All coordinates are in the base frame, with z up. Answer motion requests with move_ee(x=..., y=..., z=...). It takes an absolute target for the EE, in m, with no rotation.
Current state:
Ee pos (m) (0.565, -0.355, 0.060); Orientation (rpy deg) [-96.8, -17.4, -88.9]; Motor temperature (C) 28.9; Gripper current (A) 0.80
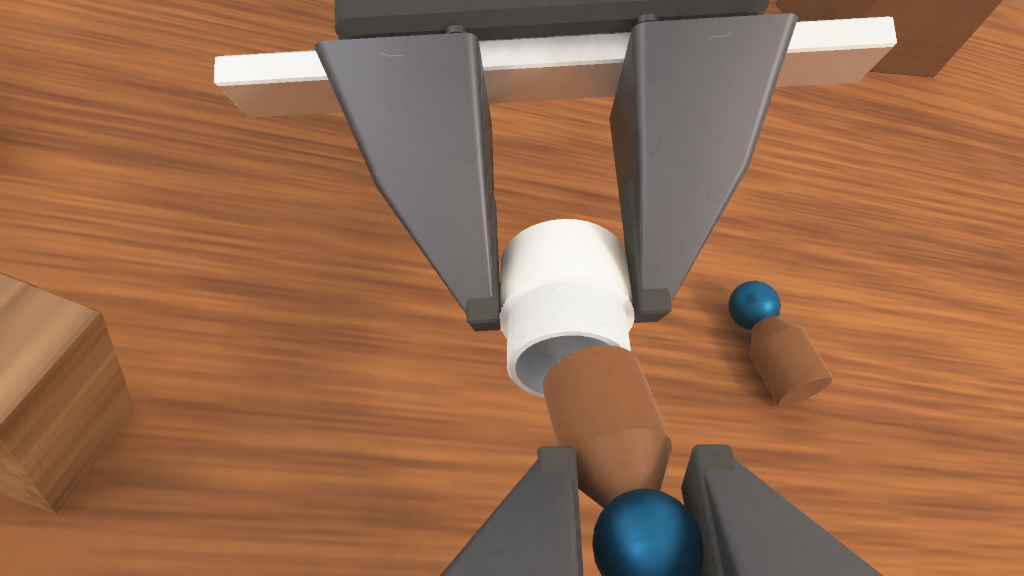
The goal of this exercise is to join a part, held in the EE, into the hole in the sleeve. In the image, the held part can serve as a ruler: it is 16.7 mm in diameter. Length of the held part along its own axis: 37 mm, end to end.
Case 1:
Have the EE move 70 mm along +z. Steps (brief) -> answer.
Now at (0.565, -0.355, 0.060)
Move by (0.000, 0.000, 0.070)
x: 0.565 + 0.000 = 0.565
y: -0.355 + 0.000 = -0.355
z: 0.060 + 0.070 = 0.130
Answer: move_ee(x=0.565, y=-0.355, z=0.130)
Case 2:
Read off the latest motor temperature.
28.9 C
